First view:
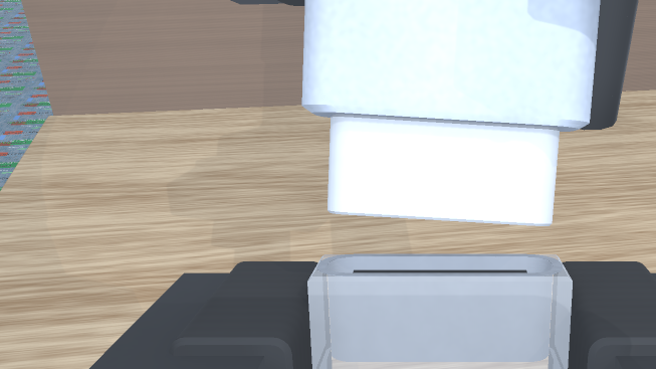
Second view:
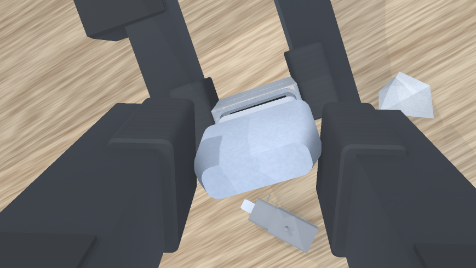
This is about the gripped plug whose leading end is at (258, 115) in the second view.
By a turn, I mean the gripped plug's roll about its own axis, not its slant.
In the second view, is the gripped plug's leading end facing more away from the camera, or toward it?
Away

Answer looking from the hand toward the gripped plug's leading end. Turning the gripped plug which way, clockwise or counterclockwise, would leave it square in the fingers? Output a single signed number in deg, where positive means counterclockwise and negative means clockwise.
-20
